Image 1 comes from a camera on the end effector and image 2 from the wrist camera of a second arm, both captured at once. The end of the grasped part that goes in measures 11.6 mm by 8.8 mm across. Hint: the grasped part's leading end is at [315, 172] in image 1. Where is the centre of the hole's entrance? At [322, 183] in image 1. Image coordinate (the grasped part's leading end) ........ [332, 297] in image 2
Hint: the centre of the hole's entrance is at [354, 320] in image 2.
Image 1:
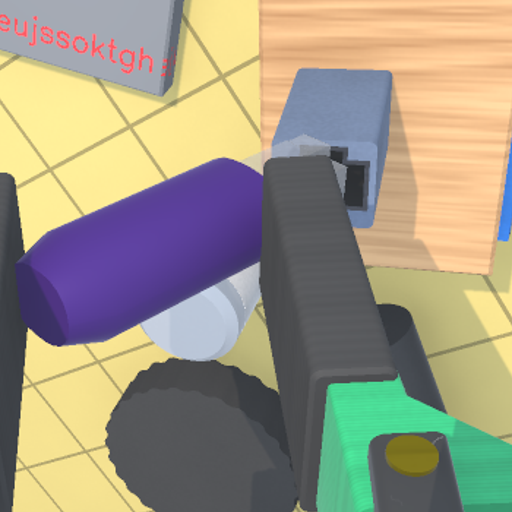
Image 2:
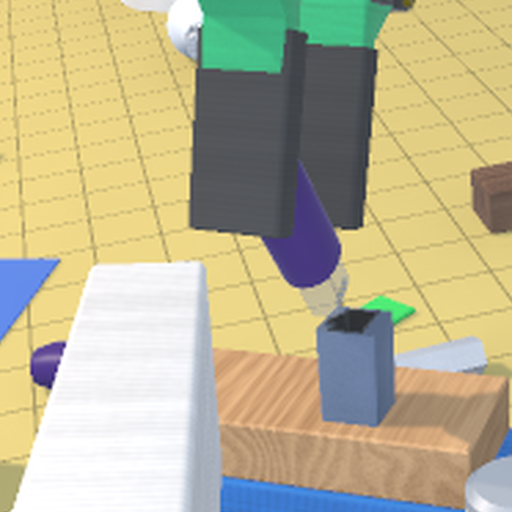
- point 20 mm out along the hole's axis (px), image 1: [303, 256]
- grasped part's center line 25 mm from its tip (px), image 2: [298, 235]
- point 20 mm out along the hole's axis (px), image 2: [350, 243]
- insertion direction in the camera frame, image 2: [0.07, 0.87, 0.50]
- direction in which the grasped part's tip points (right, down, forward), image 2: [0.33, 0.47, 0.82]
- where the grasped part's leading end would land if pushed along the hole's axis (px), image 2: [333, 319]
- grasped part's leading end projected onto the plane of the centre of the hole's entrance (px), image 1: [320, 153]
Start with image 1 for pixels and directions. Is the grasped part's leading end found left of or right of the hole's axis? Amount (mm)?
left, 2 mm
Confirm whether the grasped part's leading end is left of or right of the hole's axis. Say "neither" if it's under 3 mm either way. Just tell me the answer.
neither
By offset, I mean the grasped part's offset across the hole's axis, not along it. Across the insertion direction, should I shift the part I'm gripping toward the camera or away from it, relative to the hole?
I should shift it away from the camera.
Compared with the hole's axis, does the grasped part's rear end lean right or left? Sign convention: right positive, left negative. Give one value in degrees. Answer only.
-33.4
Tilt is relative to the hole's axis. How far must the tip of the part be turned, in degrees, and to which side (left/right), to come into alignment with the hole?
33.4 degrees, left
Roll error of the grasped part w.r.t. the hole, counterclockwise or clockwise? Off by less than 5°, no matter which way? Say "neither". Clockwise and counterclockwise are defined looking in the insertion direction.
neither
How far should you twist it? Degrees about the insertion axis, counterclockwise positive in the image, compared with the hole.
+2.7
